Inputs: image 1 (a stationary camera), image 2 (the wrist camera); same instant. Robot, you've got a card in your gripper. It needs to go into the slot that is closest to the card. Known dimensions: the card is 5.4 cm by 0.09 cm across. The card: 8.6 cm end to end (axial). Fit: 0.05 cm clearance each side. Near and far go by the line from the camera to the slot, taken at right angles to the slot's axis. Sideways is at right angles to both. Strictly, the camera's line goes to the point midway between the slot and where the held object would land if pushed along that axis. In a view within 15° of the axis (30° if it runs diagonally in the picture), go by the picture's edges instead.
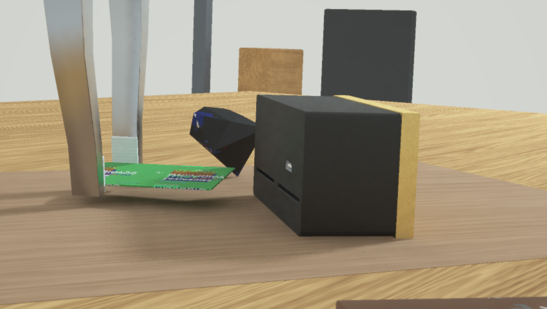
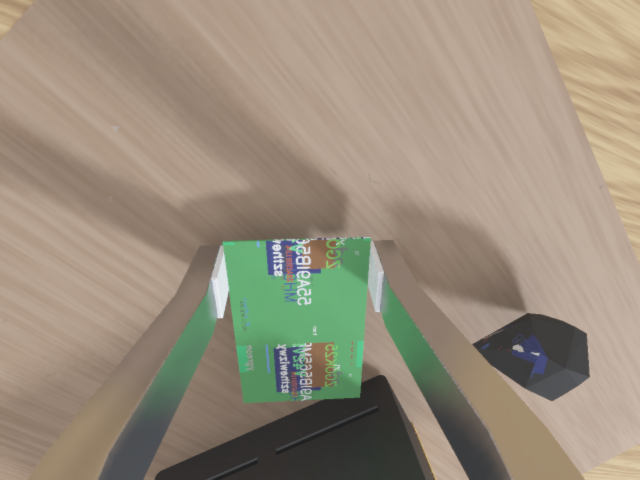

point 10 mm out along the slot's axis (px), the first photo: (248, 175)
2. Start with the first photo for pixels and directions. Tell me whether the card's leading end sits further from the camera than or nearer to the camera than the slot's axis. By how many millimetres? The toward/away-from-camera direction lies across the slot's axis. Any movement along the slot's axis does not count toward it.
1 mm nearer
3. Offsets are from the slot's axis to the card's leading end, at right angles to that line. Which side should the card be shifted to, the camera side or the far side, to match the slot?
The far side, 1 mm.
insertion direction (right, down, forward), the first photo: [0.98, 0.01, 0.20]
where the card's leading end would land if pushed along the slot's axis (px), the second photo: (323, 427)
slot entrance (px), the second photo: (326, 430)
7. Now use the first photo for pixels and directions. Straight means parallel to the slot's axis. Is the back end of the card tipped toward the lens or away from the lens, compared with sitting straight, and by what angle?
Away from the lens, 24°
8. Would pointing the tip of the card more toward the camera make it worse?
Yes
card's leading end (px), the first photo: (223, 178)
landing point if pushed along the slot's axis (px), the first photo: (265, 179)
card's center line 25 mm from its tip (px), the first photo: (183, 176)
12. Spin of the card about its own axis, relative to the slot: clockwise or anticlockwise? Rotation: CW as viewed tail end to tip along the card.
clockwise
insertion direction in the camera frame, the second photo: [0.40, 0.75, 0.53]
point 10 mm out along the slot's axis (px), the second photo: (318, 419)
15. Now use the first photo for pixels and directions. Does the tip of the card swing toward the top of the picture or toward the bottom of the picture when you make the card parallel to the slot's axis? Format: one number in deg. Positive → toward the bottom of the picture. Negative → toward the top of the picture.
-2
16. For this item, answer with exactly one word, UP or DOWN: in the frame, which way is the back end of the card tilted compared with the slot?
UP
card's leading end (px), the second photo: (302, 399)
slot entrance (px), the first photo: (264, 175)
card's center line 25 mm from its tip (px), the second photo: (301, 360)
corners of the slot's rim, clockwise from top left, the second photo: (277, 449), (375, 407), (376, 410), (277, 453)
